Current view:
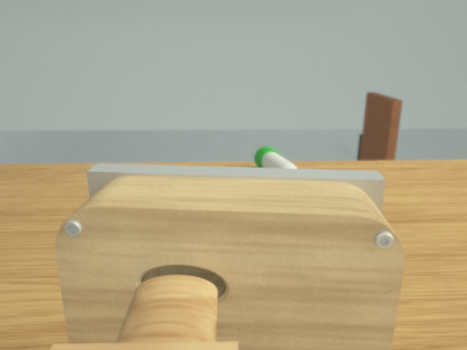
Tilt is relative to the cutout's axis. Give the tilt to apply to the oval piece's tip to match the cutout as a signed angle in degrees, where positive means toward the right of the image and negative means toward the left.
+4.7°

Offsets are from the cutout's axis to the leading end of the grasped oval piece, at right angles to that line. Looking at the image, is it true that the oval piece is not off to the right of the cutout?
Yes
